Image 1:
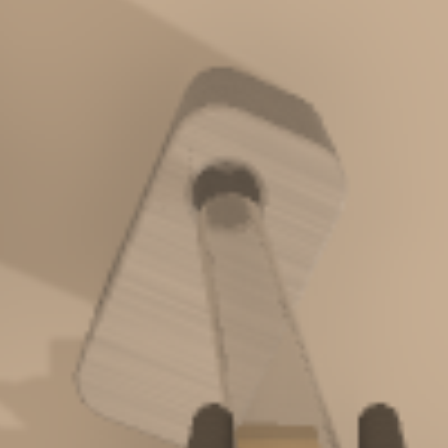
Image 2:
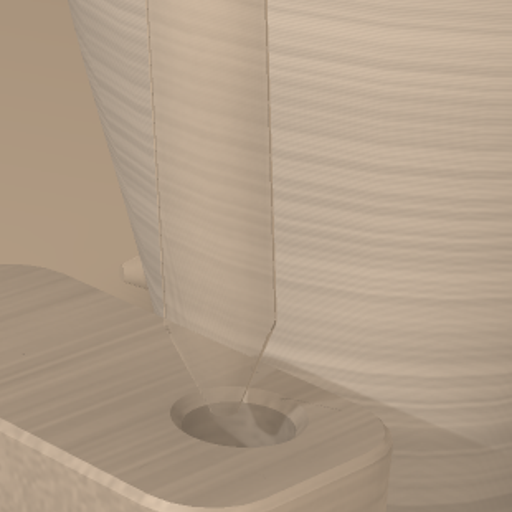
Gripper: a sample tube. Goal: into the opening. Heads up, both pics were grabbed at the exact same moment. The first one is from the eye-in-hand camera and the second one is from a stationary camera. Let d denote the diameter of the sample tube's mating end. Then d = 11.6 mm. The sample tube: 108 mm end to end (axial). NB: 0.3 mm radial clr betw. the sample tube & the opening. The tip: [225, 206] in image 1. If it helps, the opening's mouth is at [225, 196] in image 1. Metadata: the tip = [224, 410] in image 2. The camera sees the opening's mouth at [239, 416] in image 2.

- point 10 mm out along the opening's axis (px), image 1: [225, 211]
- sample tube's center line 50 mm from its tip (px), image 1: [253, 322]
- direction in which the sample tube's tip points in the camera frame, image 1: [-0.14, -0.39, 0.91]
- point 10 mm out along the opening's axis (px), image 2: [245, 328]
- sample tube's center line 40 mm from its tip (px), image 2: [208, 44]
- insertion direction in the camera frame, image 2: [-0.06, 0.89, 0.45]
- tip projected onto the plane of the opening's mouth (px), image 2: [224, 412]
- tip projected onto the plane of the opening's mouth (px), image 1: [225, 206]
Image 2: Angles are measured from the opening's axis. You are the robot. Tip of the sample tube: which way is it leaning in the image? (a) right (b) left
a
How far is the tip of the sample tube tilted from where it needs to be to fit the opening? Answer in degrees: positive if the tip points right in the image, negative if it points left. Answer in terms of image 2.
+5°
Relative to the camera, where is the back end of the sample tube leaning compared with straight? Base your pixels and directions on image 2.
Toward the camera
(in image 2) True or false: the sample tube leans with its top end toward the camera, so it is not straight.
True
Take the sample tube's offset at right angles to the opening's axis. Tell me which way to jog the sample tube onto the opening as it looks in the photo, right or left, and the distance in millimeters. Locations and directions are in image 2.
Right, 1.6 millimeters
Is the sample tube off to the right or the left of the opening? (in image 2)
It's off to the left.
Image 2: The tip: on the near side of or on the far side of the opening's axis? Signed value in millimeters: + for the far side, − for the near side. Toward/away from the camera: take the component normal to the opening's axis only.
0.6
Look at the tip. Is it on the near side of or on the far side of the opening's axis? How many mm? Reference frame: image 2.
far side, 0.6 mm
